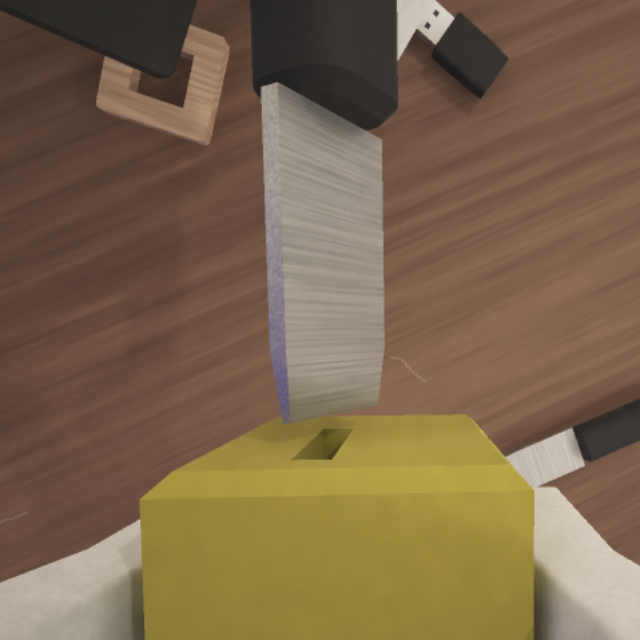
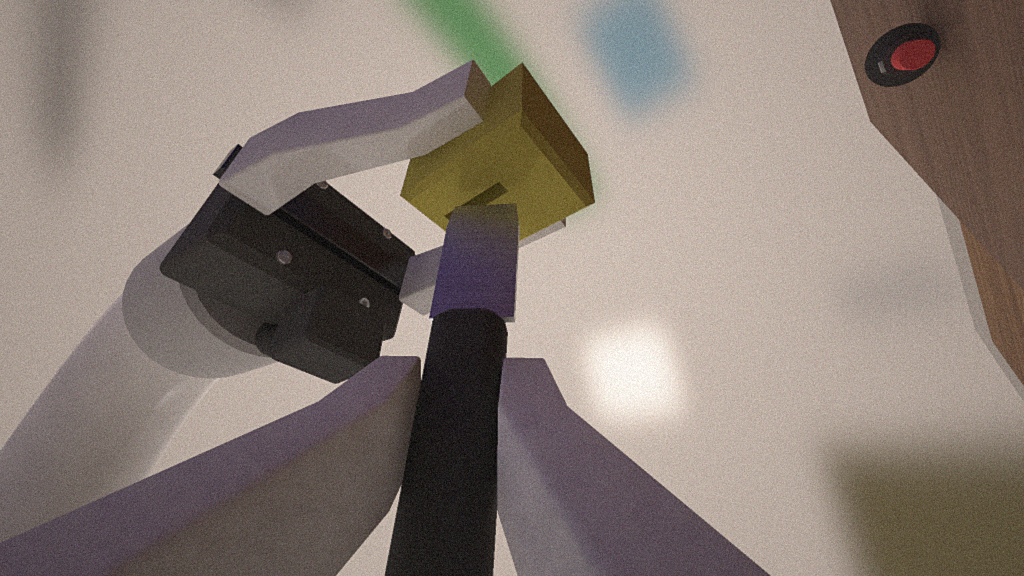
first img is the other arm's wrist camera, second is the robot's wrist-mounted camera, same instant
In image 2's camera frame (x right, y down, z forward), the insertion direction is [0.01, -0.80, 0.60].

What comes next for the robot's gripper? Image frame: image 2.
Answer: Turn the grasped putty knife 31 deg anticlockwise, as seen from its back end. Shift the grasped putty knife 3.0 mm to the left and 2.3 mm further from the camera. Then push it straight in.
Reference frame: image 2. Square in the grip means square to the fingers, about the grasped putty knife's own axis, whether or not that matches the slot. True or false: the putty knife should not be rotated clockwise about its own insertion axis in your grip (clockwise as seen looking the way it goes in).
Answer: False
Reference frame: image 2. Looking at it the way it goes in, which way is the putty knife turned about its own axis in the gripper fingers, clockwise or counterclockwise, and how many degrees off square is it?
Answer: 6° counterclockwise
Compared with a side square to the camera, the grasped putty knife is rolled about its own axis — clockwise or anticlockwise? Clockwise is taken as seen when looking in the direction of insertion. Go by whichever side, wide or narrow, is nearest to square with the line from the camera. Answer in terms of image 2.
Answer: anticlockwise
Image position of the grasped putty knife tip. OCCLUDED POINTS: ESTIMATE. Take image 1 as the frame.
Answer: (335, 413)
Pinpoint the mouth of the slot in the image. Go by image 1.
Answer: (327, 441)
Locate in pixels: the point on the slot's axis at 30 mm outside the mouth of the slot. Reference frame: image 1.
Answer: (322, 182)
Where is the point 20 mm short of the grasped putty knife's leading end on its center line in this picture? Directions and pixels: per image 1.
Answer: (331, 249)
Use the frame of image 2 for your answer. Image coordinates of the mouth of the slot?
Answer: (475, 204)
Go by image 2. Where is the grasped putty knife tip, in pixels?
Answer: (485, 206)
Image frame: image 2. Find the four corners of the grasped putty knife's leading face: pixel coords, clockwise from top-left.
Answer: (455, 206), (516, 203), (516, 206), (456, 209)
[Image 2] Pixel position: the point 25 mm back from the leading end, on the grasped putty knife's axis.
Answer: (476, 281)
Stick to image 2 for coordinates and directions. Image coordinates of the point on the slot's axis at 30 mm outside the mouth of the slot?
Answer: (465, 292)
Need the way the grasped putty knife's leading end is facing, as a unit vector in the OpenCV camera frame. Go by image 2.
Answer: [0.04, -0.81, 0.58]
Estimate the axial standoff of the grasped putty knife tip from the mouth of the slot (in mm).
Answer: 2.9
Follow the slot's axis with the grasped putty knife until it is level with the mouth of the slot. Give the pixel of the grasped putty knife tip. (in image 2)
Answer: (486, 199)
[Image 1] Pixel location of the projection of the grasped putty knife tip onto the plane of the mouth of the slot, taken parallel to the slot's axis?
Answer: (335, 436)
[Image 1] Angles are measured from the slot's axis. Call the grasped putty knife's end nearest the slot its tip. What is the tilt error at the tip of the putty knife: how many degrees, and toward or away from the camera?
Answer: 2° away from the camera
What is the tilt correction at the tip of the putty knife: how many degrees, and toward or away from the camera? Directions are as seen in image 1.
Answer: 2° toward the camera
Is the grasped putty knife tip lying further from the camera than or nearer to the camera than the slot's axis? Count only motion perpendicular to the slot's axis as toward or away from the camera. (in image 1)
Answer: further
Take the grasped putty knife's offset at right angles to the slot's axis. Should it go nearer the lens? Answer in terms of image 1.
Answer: Yes
